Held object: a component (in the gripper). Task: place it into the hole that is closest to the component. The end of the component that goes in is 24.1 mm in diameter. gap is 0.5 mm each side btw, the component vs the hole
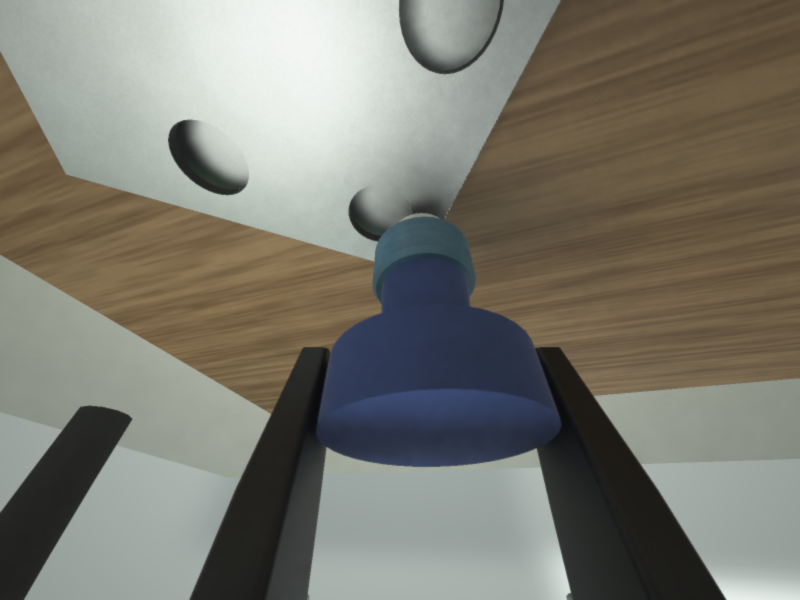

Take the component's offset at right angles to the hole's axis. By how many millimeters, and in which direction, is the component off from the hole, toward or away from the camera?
6.6 mm away from the camera
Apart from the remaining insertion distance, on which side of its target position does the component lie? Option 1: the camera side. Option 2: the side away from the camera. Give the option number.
2
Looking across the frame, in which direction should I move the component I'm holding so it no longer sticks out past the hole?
To the left.
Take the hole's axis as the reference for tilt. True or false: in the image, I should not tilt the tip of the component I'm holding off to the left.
True
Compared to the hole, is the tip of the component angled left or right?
Left.
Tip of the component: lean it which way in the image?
Right
